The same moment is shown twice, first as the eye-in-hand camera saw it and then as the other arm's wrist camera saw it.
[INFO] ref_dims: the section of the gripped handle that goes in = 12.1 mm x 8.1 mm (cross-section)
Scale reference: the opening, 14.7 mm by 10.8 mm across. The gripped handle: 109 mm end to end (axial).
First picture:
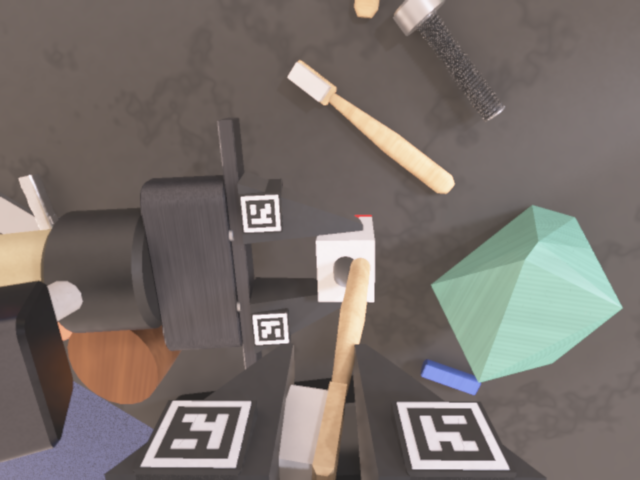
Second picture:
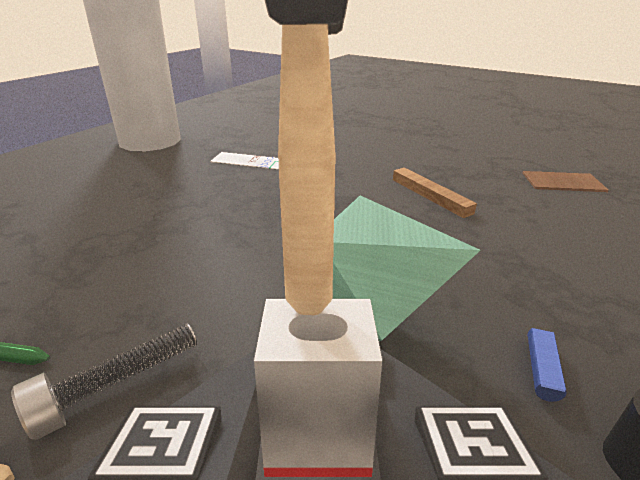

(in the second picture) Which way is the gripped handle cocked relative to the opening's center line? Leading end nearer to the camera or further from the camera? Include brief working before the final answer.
Leading end at x=308, y=308
50 mm back along its center line: x=306, y=114
If it were straight, that would be at x=306, y=110
The difference has a component of 3.2 px nearer to the camera
At about 0.83 px/mm, that's 3.2 / 0.83 = 3.9 mm
Its tail end leans asin(3.9 / 50) = 4° that way, so its leading end points further from the camera
Final answer: further

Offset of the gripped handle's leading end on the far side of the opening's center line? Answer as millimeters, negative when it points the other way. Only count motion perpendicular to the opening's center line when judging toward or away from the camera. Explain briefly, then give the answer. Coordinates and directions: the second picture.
The second picture: leading end at x=308, y=308, opening at x=318, y=326
The first picture: leading end at x=361, y=267, opening at x=345, y=271
Let g be the gap along the axis, d the offset away from the second picture's camera, and s the offset to the right in the second picture
s ≈ -2.3 mm
In the second picture it looks 4.5 mm out along the axis: 0.79 g + 0.61 d + 0.01 s = 4.5
In the first picture it looks 6.4 mm across the axis (right is positive): 1.0 d + 0.09 s = 6.4
Solving: g = 0.6 mm, d = 6.6 mm
Final answer: 6.6

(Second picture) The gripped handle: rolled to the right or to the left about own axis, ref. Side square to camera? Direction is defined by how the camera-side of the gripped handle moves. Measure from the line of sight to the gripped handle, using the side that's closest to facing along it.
left

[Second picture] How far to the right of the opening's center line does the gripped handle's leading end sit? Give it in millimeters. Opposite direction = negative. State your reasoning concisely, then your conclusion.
Leading end at x=308, y=308, opening at x=318, y=326
Gap along the axis ≈ 0.7 mm
Pushed straight in, it lands at x=309, y=310
Its miss has a component of 9.0 px to the left
Scale that way ≈ 3.92 px/mm
Offset = 9.0 / 3.92 = 2.3 mm
Final answer: -2.3

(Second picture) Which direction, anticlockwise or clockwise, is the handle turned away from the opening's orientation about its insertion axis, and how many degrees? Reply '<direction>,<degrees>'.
clockwise,5

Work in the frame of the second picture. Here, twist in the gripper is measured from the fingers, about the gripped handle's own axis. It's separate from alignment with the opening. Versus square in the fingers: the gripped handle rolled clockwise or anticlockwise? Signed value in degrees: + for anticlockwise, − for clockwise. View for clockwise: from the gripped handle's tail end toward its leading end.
-3
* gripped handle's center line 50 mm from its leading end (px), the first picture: x=350, y=327
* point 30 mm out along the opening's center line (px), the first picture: x=343, y=304
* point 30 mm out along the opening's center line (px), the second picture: x=318, y=214
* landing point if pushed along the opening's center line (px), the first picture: x=361, y=266
